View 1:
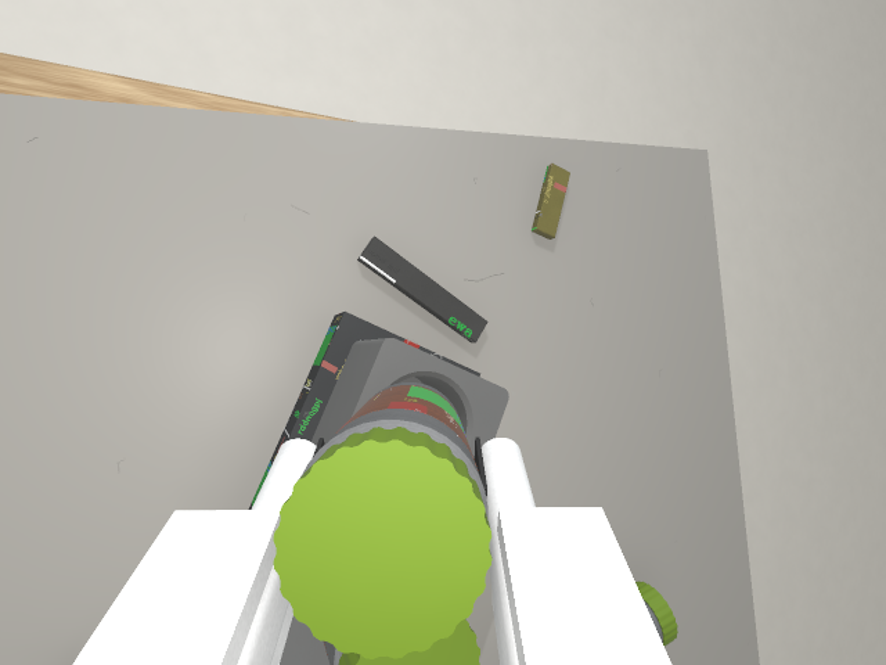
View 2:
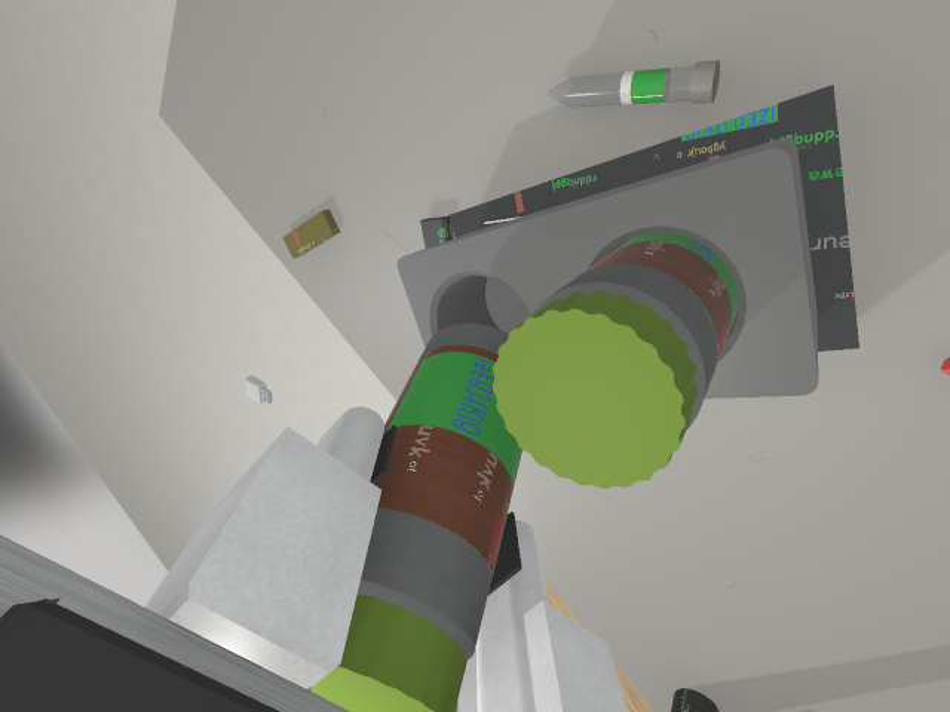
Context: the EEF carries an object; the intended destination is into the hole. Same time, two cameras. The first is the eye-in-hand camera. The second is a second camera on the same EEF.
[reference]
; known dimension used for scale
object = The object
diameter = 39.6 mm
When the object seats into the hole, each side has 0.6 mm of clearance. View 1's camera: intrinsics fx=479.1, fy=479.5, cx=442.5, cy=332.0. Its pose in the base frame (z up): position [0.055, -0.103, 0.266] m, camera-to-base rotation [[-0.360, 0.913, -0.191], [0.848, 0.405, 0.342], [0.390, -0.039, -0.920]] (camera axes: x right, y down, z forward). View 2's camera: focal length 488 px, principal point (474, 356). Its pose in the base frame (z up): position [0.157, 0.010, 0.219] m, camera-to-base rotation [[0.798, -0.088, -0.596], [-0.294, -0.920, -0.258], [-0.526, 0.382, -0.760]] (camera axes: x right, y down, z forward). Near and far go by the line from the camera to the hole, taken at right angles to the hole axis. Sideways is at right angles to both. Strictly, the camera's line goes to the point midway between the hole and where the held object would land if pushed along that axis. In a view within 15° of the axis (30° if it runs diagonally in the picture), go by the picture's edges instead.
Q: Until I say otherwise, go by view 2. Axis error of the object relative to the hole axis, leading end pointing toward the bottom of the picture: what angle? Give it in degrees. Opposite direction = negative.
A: -22
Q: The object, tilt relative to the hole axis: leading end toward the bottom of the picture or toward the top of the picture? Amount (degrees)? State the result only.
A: 22° up
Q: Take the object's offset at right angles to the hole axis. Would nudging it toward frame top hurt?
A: No
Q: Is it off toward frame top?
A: No
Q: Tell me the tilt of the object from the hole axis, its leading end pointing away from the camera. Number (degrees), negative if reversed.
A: 2
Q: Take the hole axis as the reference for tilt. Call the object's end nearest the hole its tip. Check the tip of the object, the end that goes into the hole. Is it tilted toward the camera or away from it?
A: Away from it
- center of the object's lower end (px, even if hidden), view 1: (409, 434)
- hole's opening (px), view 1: (423, 426)
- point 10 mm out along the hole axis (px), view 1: (433, 430)
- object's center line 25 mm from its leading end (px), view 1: (405, 449)
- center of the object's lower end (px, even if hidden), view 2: (481, 366)
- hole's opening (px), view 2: (479, 332)
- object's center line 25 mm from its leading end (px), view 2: (461, 421)
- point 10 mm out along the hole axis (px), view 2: (464, 342)
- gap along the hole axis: 11.1 mm
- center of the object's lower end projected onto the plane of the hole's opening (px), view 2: (497, 354)
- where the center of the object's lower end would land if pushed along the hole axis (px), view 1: (400, 429)
